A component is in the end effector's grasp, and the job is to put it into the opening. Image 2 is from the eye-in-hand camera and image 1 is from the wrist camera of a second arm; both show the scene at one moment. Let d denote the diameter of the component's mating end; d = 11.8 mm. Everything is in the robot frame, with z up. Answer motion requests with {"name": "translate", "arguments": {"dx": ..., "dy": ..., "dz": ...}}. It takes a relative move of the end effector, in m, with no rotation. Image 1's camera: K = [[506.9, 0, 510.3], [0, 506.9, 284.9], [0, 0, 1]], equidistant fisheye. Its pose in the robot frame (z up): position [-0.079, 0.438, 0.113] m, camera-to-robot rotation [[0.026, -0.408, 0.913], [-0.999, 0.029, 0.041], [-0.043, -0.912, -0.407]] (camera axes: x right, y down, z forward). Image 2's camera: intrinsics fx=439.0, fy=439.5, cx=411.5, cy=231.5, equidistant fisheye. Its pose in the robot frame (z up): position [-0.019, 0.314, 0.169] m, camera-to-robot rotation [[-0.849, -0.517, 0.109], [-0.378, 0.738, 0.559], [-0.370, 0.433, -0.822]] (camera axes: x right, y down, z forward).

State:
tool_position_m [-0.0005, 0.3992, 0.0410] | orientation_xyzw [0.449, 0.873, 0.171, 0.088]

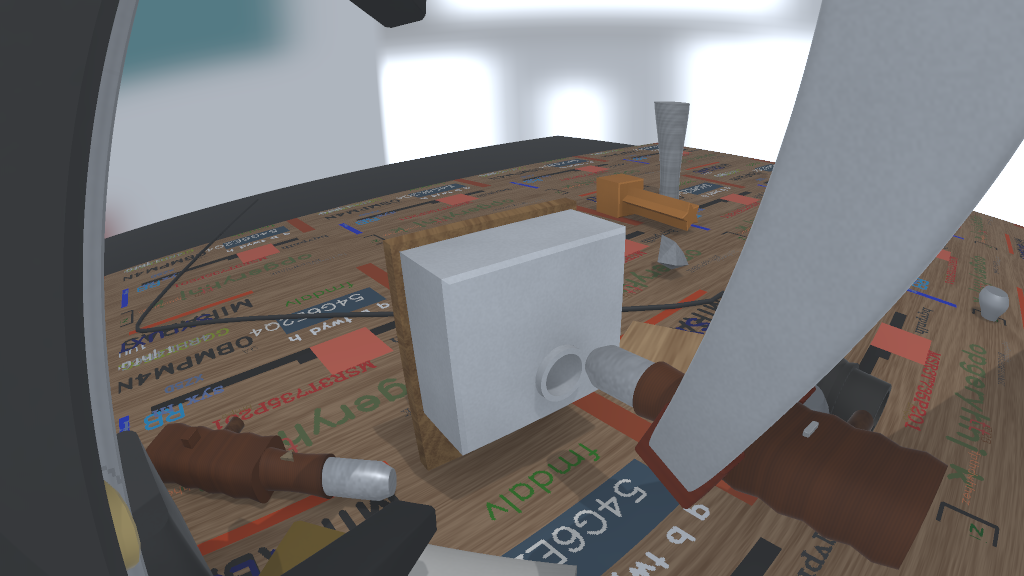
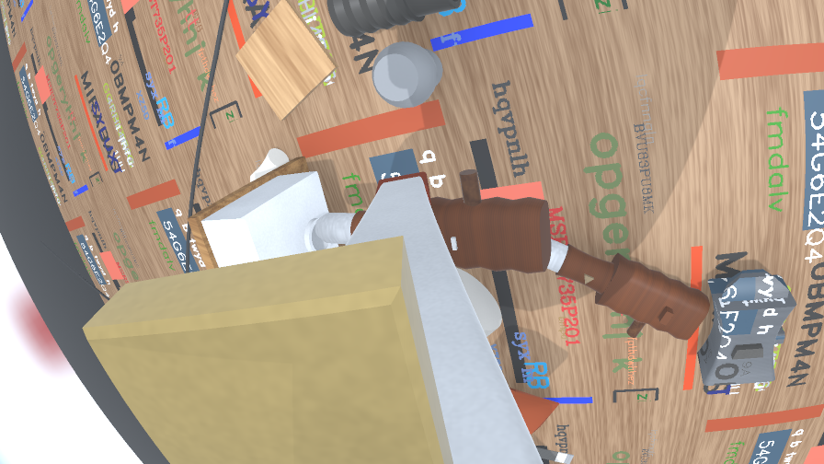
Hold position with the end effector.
{"name": "translate", "arguments": {"dx": 0.0000, "dy": 0.0000, "dz": 0.0000}}
